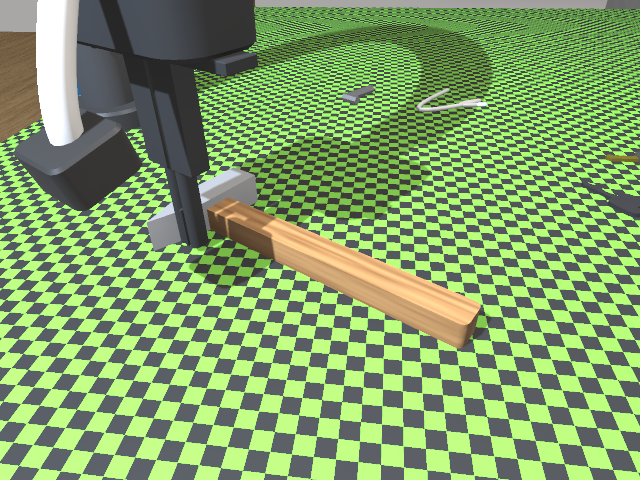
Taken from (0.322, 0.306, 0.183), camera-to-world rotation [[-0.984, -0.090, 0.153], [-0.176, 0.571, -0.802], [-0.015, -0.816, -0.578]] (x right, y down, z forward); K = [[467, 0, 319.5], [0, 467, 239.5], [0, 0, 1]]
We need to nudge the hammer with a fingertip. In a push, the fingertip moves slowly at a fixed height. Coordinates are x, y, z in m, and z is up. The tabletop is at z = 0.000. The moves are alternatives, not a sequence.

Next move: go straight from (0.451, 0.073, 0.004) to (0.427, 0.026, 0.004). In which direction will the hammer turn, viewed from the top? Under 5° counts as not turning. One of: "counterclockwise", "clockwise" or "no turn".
counterclockwise

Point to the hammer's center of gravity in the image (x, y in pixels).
(223, 209)

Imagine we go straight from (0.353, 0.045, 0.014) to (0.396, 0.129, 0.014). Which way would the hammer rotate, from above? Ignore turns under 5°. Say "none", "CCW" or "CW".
CW

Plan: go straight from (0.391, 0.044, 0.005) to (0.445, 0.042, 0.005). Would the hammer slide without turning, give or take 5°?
No

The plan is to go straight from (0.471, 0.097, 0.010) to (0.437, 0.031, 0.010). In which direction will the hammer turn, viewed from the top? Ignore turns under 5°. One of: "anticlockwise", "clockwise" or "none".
none

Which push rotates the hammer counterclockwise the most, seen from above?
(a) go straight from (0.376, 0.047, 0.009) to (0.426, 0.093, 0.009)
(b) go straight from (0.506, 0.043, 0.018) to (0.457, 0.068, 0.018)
(b)

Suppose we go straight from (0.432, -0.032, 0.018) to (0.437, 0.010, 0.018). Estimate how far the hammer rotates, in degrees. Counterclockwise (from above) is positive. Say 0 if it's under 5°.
0

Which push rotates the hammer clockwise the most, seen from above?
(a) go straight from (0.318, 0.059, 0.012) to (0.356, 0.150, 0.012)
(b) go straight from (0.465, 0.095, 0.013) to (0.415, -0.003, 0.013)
(a)

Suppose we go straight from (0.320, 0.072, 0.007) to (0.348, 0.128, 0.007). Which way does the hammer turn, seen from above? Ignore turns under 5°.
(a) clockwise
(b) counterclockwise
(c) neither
a
